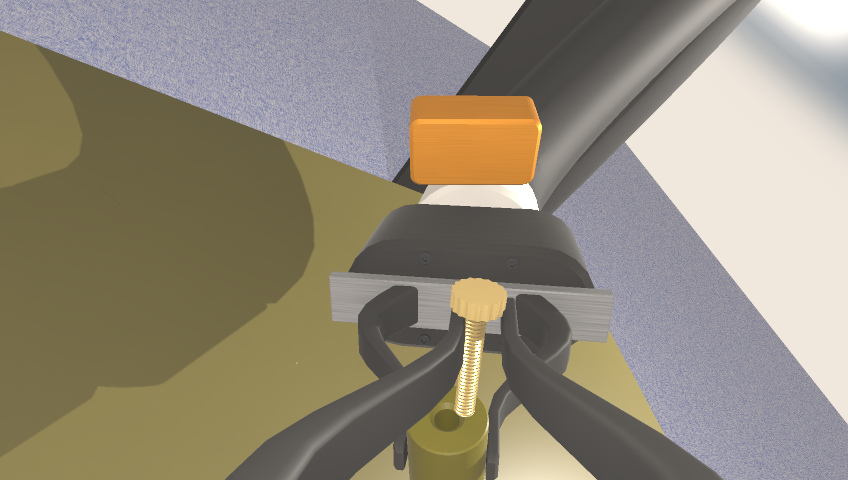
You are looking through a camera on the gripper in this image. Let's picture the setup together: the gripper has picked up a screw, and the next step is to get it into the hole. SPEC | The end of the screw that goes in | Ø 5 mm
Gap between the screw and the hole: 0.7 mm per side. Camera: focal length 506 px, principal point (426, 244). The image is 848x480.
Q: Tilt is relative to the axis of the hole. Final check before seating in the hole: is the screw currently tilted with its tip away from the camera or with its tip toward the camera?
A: It is tilted with its tip 10° toward the camera.
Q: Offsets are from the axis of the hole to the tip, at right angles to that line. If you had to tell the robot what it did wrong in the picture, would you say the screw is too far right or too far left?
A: I'd say it's too far right.
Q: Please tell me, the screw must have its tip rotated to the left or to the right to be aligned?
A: To the right.
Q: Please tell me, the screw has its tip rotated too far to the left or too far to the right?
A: Too far to the left.
